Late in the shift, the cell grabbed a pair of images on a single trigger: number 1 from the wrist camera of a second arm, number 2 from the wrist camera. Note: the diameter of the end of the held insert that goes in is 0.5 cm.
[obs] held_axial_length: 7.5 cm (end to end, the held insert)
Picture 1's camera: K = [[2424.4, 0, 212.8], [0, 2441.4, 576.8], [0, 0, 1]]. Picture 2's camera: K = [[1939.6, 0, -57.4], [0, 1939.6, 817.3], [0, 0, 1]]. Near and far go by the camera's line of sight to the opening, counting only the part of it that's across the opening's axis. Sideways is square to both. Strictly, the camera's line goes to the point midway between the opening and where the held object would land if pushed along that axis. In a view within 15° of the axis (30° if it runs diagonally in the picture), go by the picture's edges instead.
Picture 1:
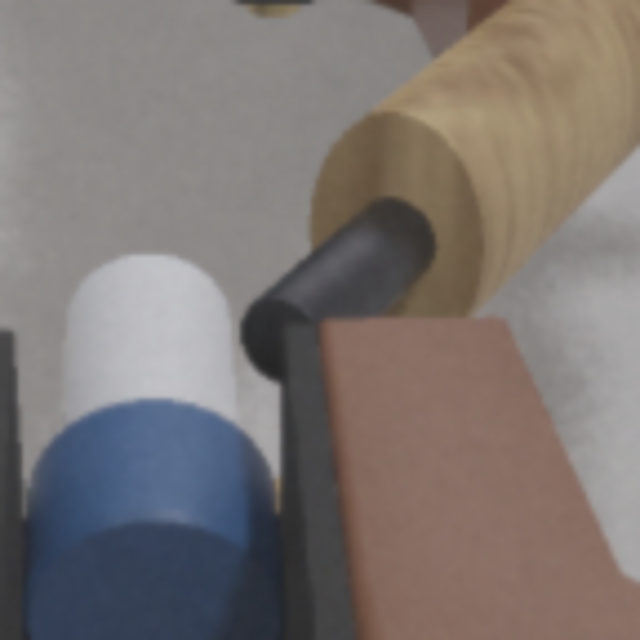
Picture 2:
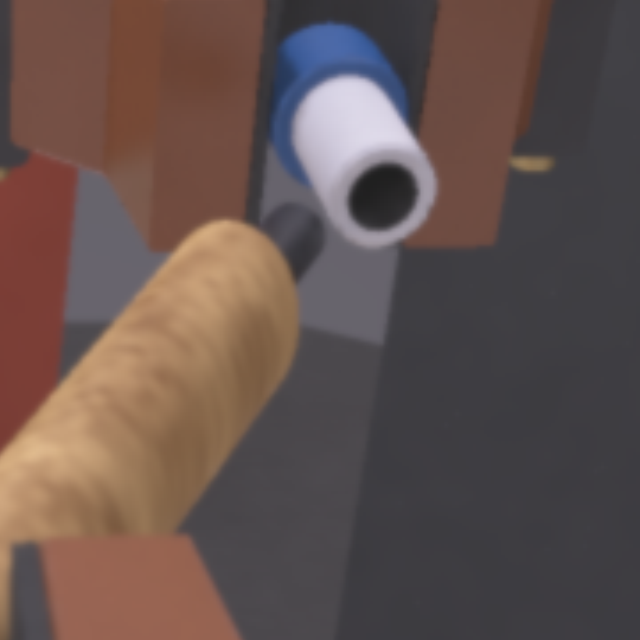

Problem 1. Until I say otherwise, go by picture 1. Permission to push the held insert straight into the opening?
No. Tilt the held insert's rear end 29° left and 7° toward the camera, pivoting on its leading end. Move the held insert 7 mm left and 2 mm toward the camera. Then guide it straight in.
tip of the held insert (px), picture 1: x=281, y=342
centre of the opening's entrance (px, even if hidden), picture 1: x=148, y=322
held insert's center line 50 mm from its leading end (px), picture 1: x=615, y=41
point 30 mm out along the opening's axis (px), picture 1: x=142, y=59
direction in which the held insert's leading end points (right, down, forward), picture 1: [-0.46, 0.47, -0.75]
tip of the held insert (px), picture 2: x=295, y=232
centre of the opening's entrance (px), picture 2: x=382, y=197
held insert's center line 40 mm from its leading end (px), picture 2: x=81, y=507
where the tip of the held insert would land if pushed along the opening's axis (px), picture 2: x=292, y=225
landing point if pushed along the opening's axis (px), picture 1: x=282, y=356
